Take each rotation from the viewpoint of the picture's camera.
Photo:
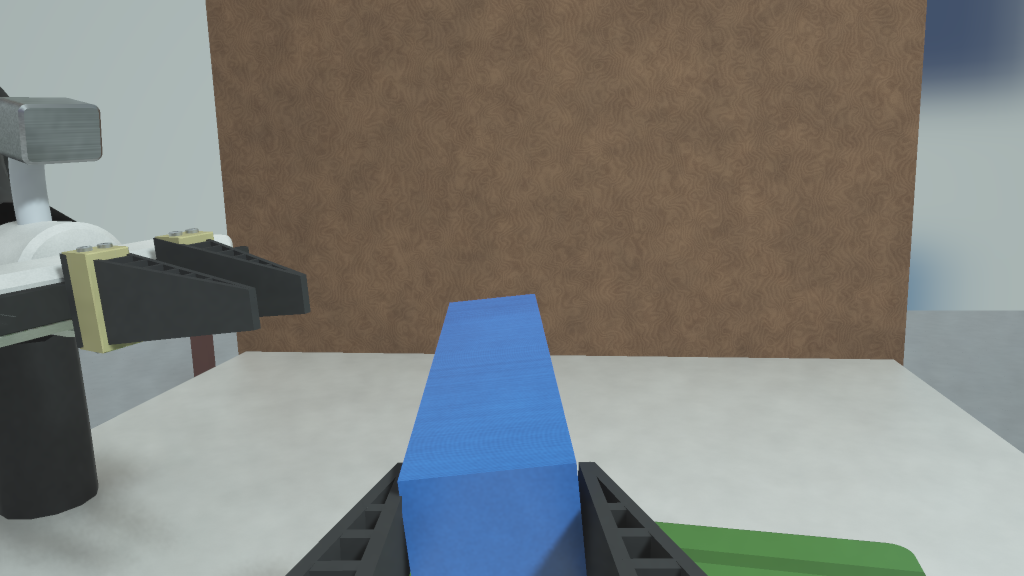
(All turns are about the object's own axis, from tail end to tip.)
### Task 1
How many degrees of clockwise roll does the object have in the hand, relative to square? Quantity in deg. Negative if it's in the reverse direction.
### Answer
-6
